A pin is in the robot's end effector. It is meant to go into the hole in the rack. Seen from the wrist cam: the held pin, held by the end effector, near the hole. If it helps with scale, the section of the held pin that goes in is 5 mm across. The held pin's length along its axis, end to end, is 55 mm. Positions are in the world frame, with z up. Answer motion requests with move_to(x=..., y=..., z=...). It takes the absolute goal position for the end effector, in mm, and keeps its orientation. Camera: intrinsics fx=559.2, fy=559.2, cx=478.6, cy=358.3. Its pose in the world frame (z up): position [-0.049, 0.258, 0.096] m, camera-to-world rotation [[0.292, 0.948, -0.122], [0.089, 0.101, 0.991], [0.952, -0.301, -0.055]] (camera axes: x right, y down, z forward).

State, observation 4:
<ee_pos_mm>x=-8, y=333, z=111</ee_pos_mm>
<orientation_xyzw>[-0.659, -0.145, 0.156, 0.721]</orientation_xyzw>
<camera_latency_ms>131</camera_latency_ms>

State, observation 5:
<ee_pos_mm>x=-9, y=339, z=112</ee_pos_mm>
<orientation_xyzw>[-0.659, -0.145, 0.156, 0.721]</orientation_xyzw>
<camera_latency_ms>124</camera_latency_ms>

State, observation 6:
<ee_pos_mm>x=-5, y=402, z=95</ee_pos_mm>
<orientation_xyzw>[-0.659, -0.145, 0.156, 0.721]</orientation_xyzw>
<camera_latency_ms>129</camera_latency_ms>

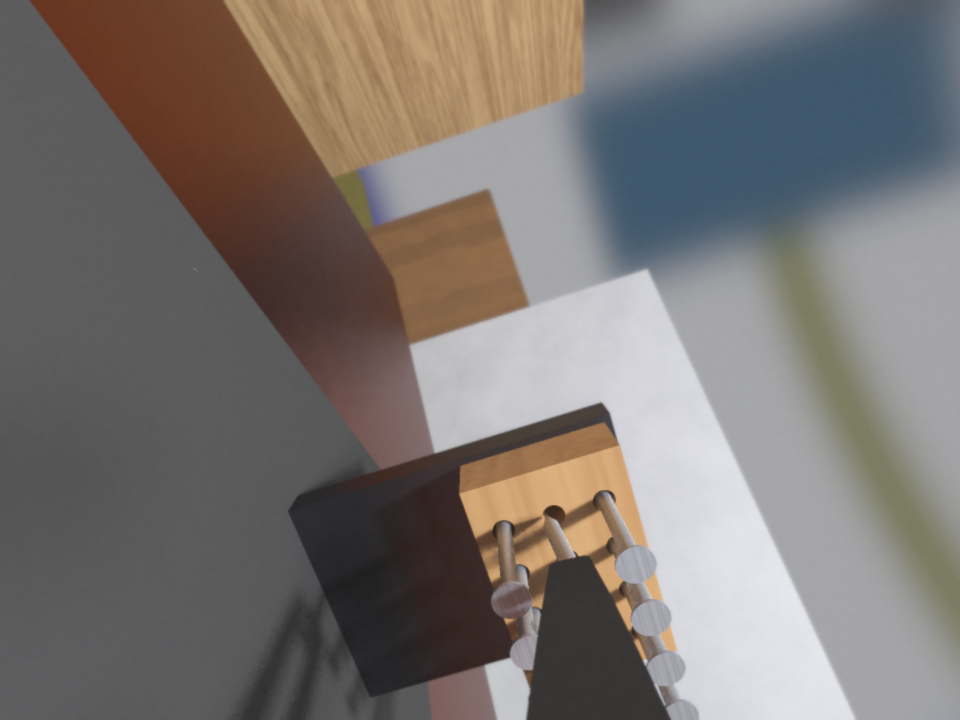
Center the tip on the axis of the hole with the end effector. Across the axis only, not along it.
move_to(x=-4, y=402, z=97)
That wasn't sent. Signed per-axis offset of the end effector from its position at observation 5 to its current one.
x=4, y=63, z=-17
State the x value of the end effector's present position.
-5
